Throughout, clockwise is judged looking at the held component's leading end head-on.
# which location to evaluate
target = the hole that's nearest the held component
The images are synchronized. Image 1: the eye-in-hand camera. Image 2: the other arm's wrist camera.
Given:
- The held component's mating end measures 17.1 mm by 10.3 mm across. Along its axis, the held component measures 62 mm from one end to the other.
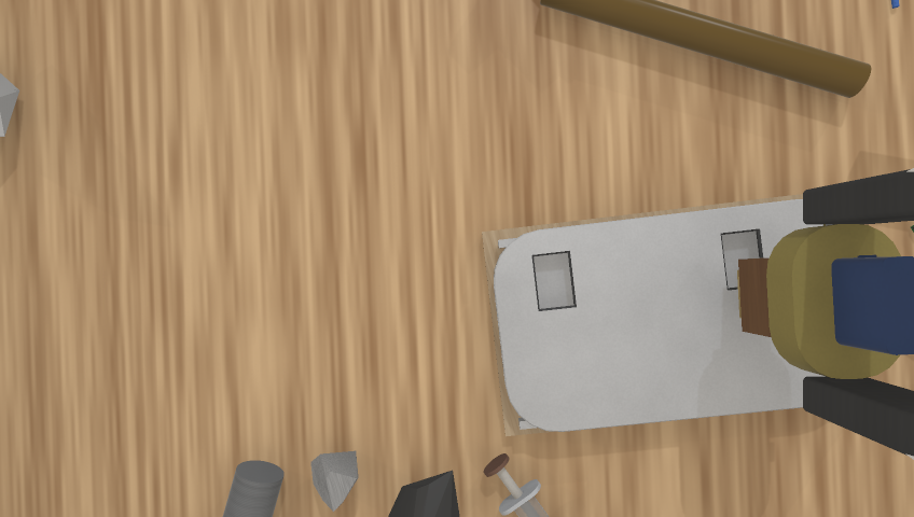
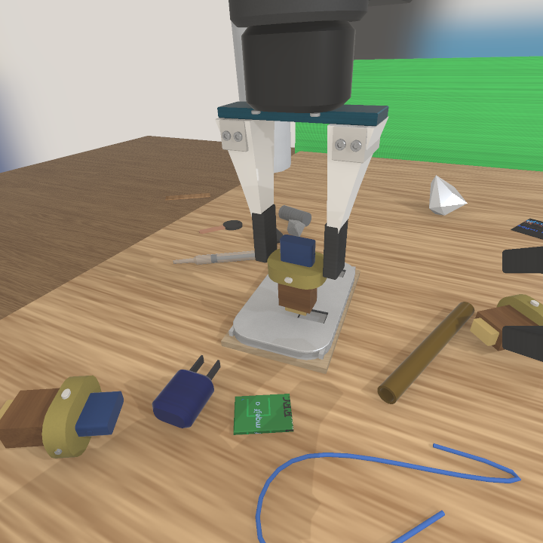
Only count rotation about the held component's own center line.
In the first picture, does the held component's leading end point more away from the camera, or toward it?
Away
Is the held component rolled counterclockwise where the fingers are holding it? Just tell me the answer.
No
